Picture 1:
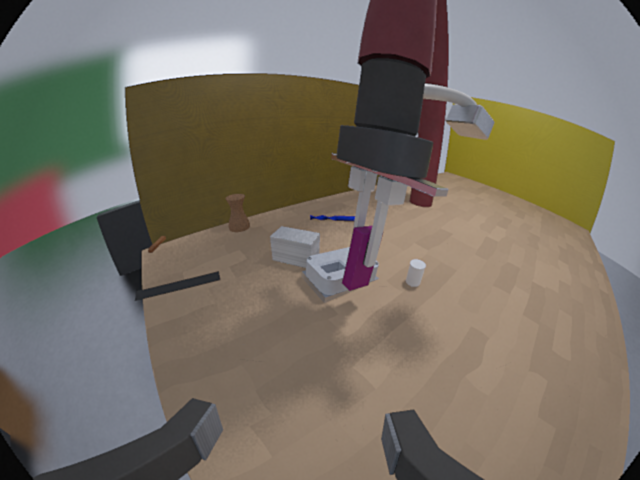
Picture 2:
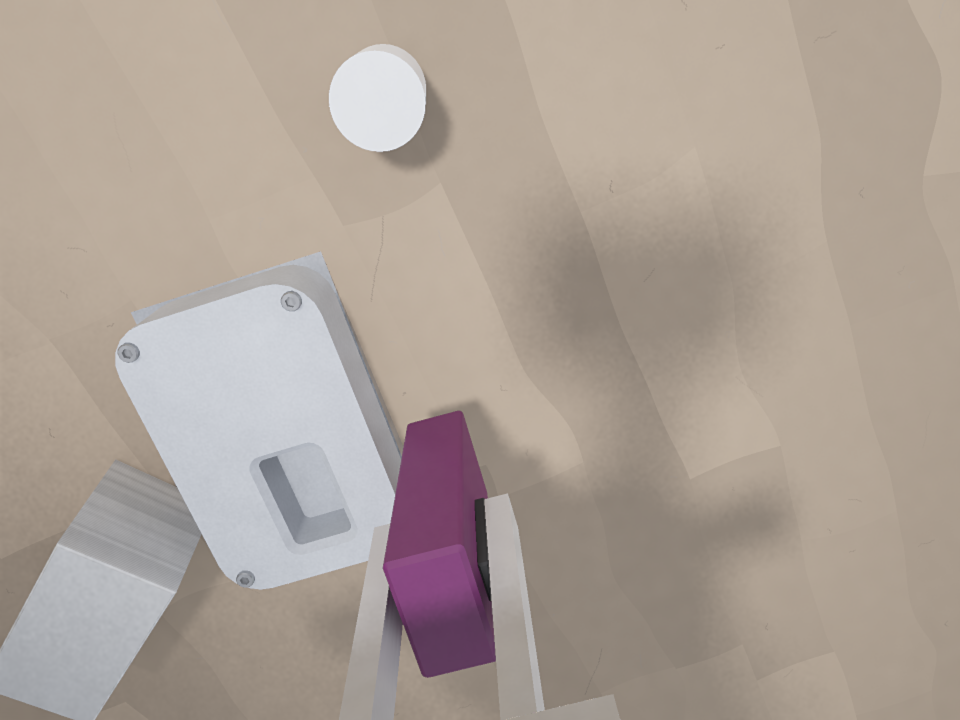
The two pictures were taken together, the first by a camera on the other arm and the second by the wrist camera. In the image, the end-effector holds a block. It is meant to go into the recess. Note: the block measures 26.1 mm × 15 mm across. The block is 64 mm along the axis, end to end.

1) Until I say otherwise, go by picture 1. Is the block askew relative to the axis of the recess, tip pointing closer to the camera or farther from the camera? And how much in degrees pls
closer, 1°

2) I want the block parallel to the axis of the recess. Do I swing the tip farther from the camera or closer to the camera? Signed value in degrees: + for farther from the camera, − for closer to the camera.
1

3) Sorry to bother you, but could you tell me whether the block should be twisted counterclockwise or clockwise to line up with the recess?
Counterclockwise

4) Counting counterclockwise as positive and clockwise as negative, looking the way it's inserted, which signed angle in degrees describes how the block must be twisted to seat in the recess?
2°

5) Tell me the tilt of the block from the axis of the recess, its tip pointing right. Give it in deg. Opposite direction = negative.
-2

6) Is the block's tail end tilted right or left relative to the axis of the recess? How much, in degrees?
right, 2°

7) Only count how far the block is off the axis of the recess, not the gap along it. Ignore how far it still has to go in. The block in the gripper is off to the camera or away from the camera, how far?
To the camera, 30.0 mm.
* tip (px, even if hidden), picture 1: (355, 284)
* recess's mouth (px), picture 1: (333, 266)
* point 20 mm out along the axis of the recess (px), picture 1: (335, 251)
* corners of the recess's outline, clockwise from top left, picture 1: (319, 264), (339, 260), (347, 267), (327, 272)
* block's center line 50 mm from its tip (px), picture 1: (365, 242)
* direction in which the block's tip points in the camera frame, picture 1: [-0.14, 0.89, 0.43]
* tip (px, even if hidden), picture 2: (447, 459)
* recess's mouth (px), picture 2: (304, 500)
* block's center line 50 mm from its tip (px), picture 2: (443, 571)
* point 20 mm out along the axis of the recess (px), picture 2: (288, 544)
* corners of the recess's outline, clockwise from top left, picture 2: (254, 465), (314, 447), (352, 533), (295, 550)
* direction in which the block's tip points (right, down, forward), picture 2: [-0.03, -0.31, 0.95]
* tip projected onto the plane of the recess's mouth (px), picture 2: (447, 458)
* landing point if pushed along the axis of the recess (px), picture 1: (354, 285)

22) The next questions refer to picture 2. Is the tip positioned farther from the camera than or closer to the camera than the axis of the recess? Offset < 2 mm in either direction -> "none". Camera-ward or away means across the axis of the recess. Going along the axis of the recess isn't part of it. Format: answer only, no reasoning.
closer

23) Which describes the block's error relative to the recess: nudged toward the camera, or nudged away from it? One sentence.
It's nudged toward the camera.
